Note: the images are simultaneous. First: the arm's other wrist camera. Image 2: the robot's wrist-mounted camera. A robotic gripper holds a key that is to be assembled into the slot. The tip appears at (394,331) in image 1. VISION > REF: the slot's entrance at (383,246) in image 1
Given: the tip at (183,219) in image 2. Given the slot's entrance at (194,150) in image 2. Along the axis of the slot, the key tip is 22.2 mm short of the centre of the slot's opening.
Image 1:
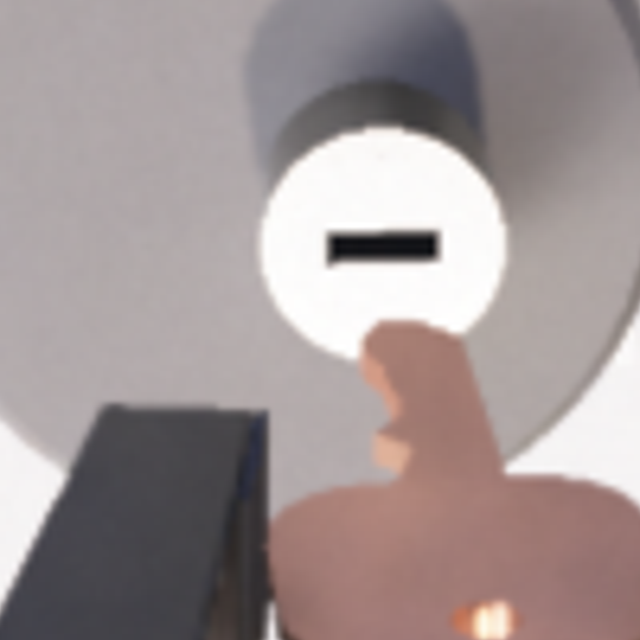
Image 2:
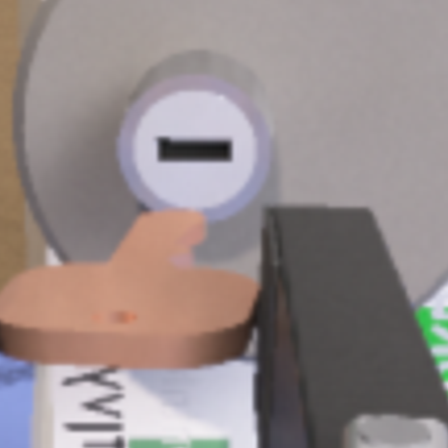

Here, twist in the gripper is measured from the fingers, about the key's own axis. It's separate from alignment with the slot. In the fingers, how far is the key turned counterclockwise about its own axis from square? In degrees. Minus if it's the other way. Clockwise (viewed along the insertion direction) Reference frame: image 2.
2

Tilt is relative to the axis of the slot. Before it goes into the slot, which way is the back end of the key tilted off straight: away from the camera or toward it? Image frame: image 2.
The back end is tilted 2° toward the camera.

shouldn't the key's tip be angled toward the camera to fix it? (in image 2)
yes

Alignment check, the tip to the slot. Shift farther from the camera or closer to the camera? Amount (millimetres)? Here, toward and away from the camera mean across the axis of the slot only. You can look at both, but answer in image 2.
closer, 1.6 mm

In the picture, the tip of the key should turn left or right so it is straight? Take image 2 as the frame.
left

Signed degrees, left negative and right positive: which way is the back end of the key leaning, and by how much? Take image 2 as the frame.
-5°

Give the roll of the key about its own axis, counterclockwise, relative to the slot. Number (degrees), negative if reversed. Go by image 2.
0
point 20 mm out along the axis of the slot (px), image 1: (393,342)
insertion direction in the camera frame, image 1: [-0.09, -0.41, 0.91]
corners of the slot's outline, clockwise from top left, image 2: (156,137), (232,138), (232,162), (156,161)
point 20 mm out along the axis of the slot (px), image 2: (184,198)
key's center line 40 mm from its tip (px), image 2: (120,323)
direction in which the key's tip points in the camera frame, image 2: [0.13, -0.26, 0.96]
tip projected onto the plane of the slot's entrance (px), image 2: (194,163)
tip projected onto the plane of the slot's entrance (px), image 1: (383,225)
